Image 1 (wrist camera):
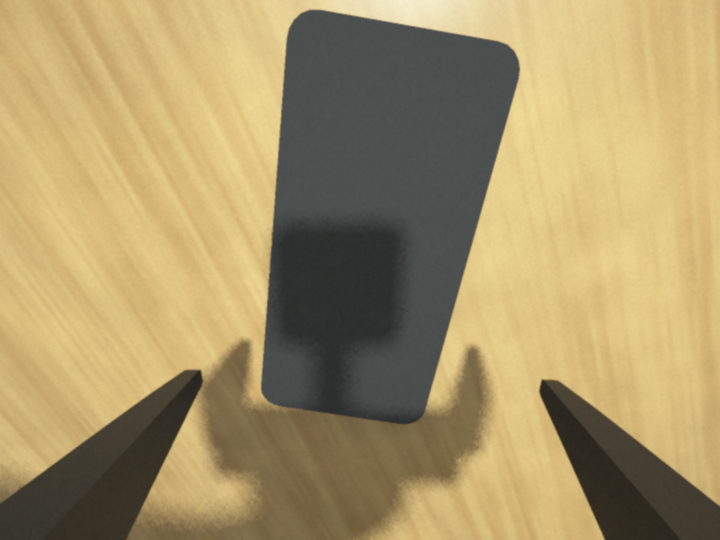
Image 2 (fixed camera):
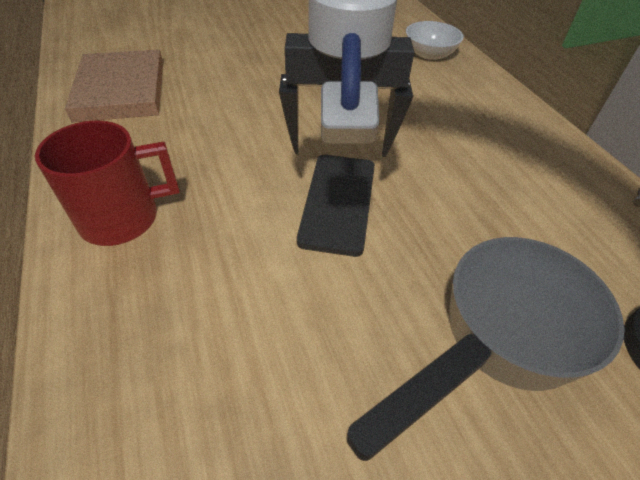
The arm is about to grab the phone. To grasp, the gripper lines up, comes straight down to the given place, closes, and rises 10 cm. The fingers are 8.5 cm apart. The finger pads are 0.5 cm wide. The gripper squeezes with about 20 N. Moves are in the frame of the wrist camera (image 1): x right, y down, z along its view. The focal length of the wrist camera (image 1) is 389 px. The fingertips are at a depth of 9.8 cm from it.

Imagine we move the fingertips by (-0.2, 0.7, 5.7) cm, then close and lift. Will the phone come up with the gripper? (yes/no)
yes

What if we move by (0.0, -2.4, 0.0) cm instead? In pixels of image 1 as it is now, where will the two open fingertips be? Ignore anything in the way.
(202, 281) and (540, 288)

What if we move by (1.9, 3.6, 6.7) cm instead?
(309, 415) and (510, 422)
